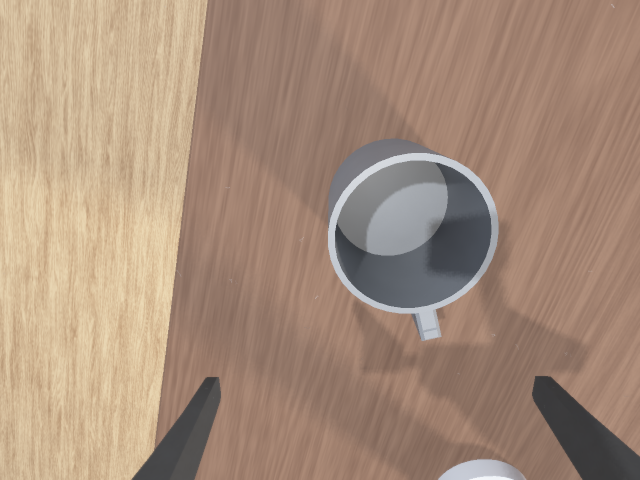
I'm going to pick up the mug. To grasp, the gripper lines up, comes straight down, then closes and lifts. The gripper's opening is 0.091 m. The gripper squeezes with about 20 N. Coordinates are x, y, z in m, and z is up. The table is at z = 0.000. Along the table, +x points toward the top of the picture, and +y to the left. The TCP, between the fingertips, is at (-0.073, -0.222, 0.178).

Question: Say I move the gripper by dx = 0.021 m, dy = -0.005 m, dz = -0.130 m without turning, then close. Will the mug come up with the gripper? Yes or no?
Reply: Yes

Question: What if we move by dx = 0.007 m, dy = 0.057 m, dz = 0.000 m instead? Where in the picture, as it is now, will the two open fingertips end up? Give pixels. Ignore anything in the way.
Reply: (23, 363) and (335, 362)

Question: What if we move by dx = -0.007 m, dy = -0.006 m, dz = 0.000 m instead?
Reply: (241, 404) and (549, 404)

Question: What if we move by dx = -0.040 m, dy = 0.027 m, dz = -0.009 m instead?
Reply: (158, 463) and (420, 464)

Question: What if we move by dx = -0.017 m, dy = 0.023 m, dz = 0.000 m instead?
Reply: (151, 429) and (447, 430)
